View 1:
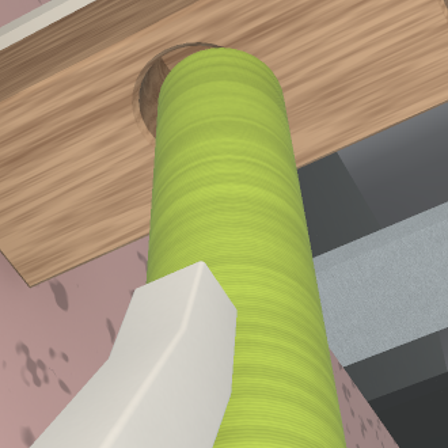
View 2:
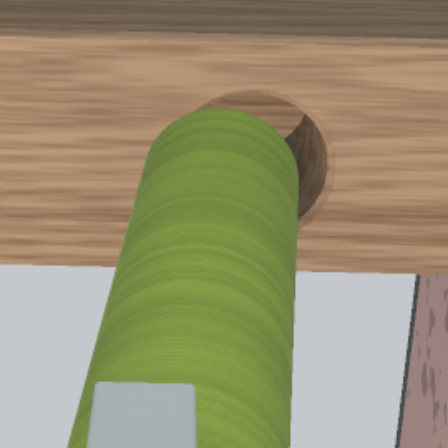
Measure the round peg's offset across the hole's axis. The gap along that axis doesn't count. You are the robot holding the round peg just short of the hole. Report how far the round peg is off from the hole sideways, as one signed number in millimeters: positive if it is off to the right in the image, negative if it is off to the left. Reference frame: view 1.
+4.2 mm
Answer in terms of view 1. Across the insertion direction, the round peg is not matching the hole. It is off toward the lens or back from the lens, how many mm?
Toward the lens, 2.9 mm.
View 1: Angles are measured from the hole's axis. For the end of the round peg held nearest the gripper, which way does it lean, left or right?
right
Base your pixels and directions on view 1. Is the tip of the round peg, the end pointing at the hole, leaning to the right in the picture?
No
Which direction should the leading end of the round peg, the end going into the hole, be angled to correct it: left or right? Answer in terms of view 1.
right
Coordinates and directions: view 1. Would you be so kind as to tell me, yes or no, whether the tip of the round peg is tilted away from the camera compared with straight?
Yes
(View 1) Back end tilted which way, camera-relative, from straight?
Toward the camera.
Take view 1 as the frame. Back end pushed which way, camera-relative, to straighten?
Away from the camera.
